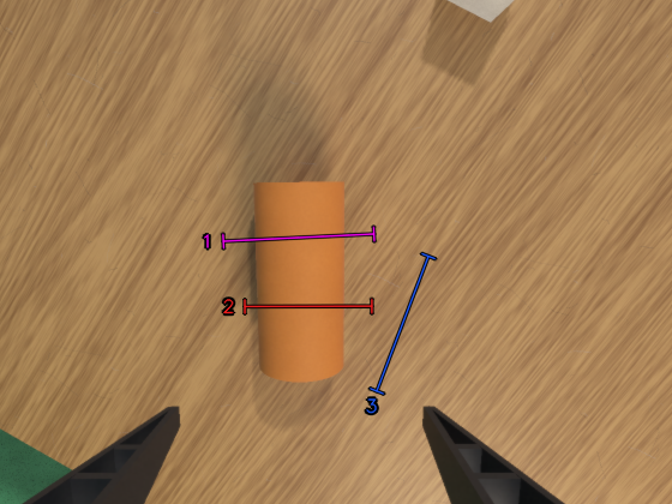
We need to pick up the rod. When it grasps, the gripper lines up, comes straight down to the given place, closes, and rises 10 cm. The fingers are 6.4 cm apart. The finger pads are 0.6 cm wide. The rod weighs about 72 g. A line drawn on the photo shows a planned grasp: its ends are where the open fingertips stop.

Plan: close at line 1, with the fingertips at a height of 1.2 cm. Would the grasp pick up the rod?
Yes.
